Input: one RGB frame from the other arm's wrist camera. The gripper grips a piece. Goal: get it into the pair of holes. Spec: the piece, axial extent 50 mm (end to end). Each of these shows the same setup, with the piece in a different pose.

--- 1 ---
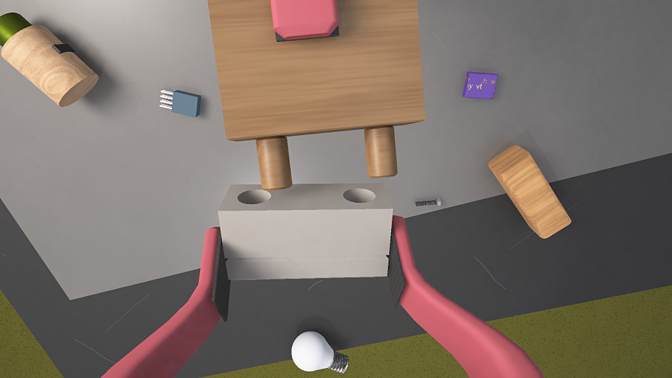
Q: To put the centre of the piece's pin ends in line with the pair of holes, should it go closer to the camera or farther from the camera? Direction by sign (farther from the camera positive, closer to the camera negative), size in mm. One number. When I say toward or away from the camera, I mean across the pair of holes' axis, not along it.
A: 0.7
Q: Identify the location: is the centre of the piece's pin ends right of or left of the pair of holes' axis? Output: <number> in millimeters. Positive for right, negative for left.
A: 6.8
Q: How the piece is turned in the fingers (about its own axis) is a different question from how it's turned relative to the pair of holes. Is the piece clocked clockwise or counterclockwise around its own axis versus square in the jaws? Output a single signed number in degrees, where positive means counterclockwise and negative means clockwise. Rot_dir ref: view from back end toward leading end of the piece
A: 6
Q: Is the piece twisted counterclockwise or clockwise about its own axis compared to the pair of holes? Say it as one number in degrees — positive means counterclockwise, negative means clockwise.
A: 6

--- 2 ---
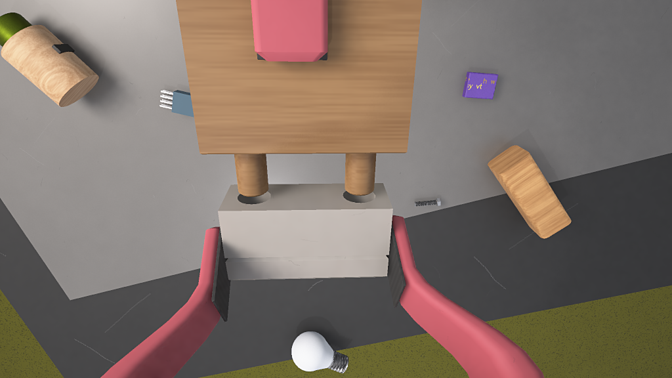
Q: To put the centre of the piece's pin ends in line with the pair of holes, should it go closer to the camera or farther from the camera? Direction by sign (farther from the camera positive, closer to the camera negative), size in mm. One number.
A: 0.0
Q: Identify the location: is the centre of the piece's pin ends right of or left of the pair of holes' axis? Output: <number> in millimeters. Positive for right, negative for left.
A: 0.0
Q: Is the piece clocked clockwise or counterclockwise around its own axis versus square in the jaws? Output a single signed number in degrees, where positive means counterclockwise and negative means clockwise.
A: 0
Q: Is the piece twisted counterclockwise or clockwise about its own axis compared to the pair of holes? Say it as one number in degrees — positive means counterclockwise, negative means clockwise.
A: 0

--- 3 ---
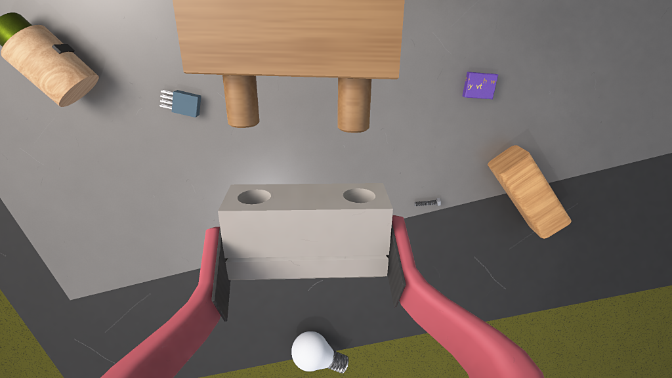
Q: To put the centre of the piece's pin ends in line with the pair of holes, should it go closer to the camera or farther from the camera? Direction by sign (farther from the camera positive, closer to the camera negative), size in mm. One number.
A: -2.4
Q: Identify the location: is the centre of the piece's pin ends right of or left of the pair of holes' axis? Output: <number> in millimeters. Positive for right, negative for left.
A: -2.0
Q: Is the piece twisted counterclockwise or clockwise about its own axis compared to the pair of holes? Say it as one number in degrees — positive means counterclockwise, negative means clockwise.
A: -10

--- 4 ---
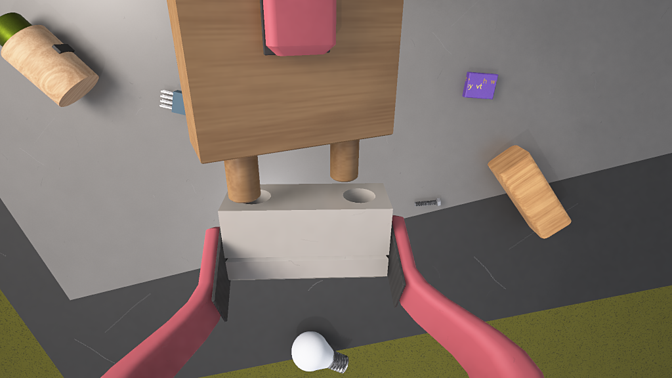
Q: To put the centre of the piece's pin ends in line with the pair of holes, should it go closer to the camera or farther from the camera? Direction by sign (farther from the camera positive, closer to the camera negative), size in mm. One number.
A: -0.4
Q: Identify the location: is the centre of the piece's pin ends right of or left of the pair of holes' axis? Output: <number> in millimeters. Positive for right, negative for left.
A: -2.7
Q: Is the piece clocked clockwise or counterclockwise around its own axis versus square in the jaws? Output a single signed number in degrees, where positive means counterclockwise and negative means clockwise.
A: 0
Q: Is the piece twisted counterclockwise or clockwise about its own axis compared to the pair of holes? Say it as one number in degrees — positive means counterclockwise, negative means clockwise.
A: 25

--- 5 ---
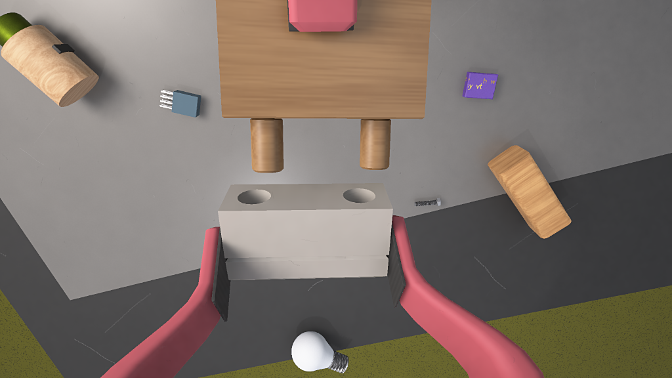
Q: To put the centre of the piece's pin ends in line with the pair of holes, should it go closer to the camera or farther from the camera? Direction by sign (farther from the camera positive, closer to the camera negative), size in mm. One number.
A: -0.1
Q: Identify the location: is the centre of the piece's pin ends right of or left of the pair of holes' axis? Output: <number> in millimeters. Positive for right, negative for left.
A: 4.5
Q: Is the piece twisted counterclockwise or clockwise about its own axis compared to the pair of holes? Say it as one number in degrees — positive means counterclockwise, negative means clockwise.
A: 10

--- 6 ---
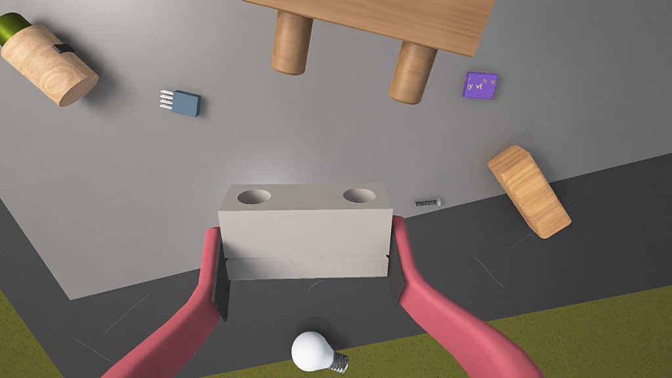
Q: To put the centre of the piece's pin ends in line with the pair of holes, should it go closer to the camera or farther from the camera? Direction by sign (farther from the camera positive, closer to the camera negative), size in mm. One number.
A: -0.1
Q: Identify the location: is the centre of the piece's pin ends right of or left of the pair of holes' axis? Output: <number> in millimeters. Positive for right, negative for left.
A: 10.4
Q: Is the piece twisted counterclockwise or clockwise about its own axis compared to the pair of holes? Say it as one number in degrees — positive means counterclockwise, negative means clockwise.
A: -10
